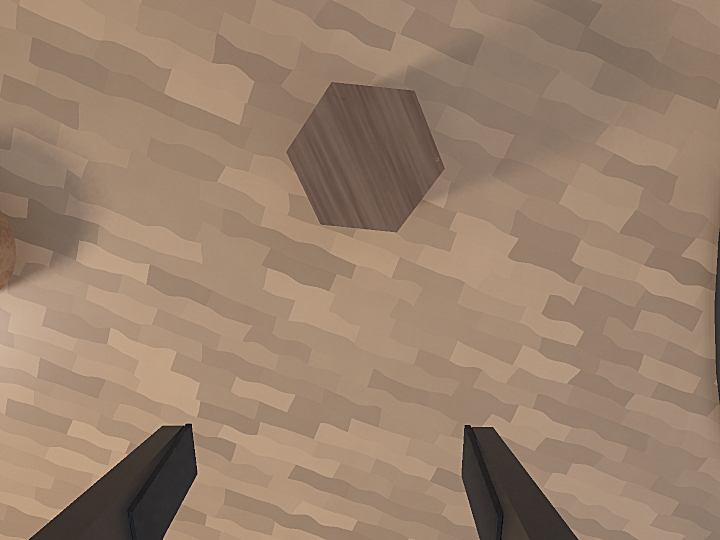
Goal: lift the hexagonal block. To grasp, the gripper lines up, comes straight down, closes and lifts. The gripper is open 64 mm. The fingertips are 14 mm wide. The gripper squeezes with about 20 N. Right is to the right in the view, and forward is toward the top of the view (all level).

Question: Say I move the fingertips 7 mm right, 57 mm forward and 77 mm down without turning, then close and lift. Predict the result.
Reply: It's held firmly, and lifts cleanly.
